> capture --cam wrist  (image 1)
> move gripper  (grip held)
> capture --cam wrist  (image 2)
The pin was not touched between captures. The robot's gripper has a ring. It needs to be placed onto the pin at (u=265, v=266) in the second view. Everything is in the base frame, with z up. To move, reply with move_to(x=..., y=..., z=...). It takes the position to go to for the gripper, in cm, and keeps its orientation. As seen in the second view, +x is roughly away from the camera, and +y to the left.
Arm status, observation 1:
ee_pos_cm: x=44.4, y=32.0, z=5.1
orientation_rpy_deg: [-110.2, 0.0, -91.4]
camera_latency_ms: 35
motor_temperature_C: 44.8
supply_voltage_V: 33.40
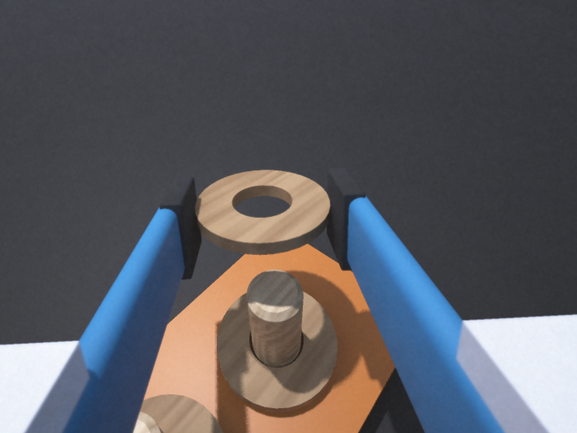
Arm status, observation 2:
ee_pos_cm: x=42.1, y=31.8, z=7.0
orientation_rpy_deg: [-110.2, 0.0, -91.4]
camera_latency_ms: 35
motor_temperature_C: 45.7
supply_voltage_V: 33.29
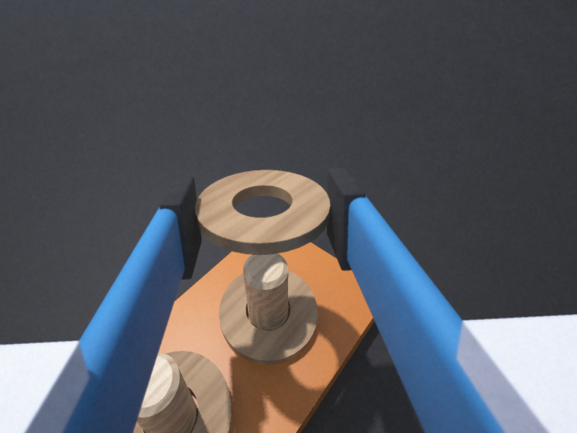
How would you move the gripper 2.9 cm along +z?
move_to(x=42.1, y=31.8, z=9.9)
